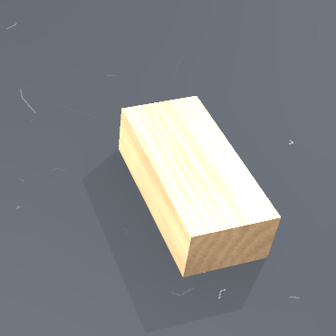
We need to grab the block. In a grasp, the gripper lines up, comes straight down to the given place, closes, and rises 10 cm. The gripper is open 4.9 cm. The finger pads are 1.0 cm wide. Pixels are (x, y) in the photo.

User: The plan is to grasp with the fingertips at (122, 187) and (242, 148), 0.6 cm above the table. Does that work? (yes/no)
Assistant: yes
